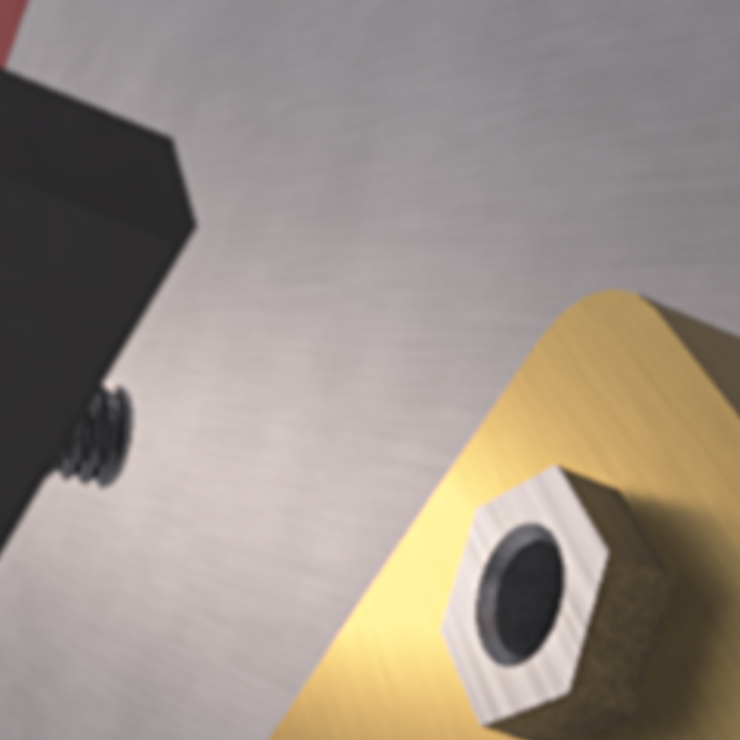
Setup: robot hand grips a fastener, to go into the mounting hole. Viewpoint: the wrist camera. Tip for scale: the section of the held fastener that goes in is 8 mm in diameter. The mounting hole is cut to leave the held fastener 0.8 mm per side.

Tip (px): (116, 436)
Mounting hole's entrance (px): (518, 593)
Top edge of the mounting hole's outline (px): (535, 536)
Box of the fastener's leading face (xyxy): [97, 386, 135, 488]
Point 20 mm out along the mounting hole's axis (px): (302, 512)
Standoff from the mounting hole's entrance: 37 mm
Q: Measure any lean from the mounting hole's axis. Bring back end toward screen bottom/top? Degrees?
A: Toward screen top, 9°
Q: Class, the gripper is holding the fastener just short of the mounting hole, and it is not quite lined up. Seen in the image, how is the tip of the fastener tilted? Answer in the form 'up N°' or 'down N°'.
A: up 9°
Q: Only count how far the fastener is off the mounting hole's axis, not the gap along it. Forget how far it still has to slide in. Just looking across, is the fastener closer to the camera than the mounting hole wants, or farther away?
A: closer
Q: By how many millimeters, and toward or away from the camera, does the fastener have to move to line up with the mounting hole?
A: 2 mm away from the camera.
